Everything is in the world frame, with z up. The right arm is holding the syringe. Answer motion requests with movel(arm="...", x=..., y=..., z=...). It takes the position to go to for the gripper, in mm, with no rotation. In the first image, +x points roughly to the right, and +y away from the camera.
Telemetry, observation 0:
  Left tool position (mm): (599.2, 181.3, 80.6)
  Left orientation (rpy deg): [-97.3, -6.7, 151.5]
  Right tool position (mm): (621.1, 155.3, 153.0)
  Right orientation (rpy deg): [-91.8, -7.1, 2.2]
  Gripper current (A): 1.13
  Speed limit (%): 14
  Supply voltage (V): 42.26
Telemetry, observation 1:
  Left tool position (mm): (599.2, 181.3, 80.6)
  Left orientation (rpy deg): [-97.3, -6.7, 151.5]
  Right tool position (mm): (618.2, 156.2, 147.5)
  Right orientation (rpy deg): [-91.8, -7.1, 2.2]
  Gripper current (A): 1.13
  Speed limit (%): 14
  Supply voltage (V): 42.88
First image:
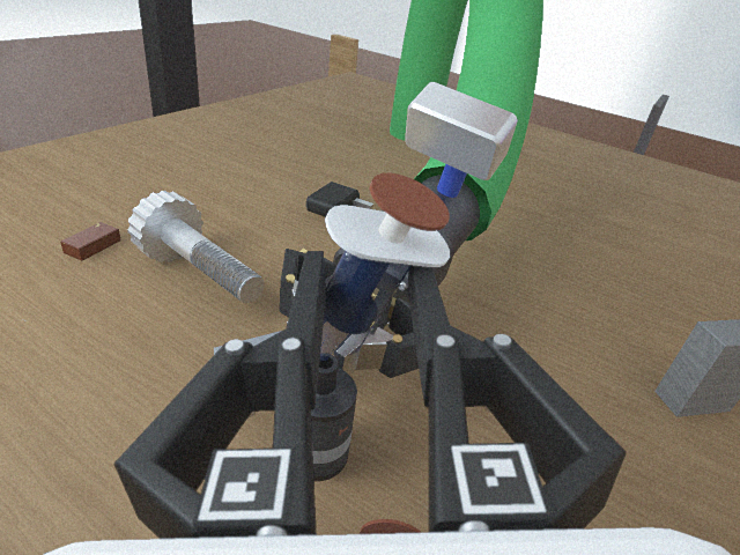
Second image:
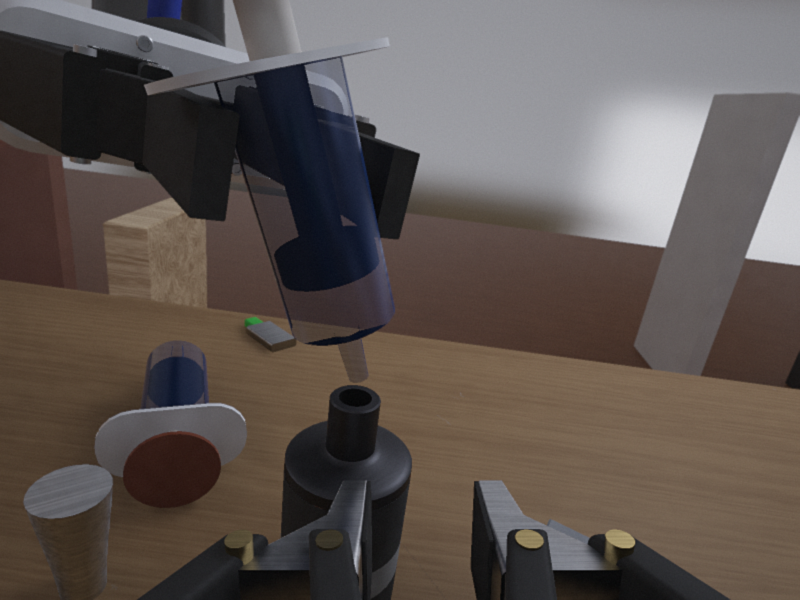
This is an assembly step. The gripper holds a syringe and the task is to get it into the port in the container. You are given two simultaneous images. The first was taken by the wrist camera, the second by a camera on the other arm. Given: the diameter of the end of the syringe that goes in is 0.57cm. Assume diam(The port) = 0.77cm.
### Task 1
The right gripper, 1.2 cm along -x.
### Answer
movel(arm="right", x=606.2, y=156.2, z=147.5)
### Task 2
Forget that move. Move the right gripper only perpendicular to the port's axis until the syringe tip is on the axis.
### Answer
movel(arm="right", x=619.2, y=157.6, z=147.5)
